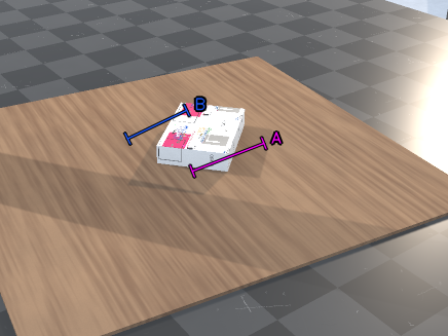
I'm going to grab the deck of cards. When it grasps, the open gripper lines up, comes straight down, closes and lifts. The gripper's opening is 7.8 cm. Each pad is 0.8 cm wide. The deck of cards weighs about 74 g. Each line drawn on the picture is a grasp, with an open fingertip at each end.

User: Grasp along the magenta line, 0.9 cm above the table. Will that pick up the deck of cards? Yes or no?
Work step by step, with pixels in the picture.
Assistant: Open fingertips: [192, 171] and [263, 143]
Way in: clear.
The fingers overlap it by 0.8 cm from their tips.
They meet a corner or a slope.
That's too steep for friction to hold.
Answer: No
